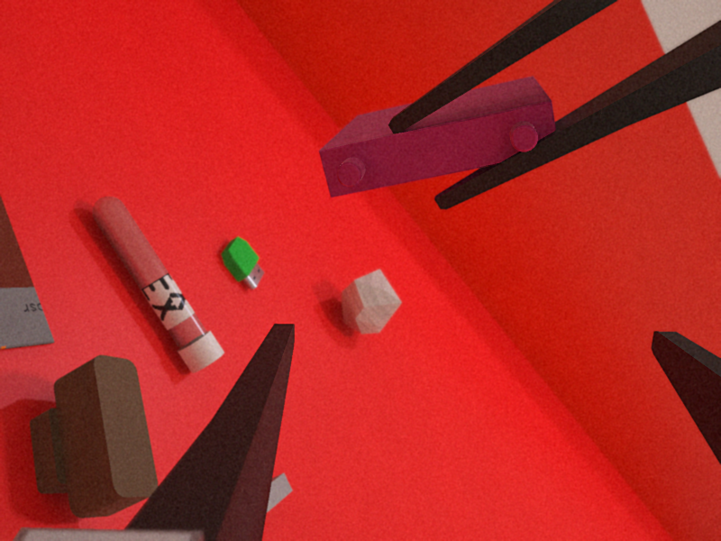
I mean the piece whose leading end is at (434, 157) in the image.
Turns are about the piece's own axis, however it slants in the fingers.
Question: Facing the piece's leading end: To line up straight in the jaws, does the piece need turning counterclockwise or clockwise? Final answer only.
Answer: Counterclockwise

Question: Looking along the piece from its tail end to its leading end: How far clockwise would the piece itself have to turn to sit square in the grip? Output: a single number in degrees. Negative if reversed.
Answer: +19

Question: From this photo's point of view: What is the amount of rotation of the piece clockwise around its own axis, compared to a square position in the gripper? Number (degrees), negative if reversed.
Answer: +19

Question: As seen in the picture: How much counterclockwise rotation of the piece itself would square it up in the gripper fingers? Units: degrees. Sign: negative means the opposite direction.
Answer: +19
